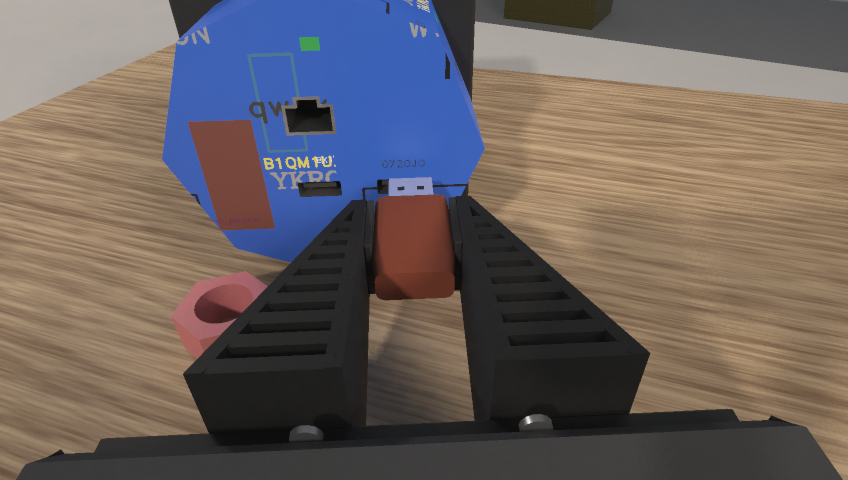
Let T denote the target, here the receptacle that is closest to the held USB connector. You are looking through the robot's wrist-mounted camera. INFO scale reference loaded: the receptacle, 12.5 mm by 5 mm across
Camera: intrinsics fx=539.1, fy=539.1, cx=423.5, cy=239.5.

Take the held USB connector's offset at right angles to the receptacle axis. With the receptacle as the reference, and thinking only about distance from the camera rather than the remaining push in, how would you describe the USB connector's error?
Closer to the camera than the target
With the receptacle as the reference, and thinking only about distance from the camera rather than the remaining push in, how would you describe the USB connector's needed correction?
Further from the camera
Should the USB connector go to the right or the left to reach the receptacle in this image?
The left
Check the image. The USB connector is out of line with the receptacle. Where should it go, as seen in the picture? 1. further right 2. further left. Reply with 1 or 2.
2
